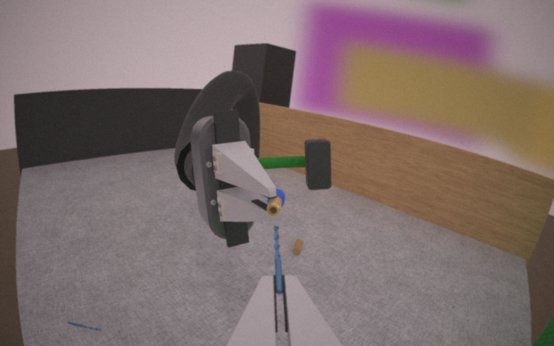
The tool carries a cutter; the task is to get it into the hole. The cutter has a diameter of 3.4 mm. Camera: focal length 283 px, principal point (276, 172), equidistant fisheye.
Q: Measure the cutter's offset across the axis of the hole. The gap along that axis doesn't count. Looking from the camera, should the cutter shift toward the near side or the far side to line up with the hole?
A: Near side
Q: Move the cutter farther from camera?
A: No
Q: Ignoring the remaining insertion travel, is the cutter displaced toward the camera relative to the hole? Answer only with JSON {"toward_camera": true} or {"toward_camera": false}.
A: {"toward_camera": false}
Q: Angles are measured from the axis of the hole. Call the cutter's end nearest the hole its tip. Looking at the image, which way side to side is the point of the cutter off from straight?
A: Left
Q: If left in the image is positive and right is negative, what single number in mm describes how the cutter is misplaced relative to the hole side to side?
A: -4 mm
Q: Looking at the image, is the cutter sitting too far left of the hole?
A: No
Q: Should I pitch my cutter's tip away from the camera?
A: Yes.
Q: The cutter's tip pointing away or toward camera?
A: toward
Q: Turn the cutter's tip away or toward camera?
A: away
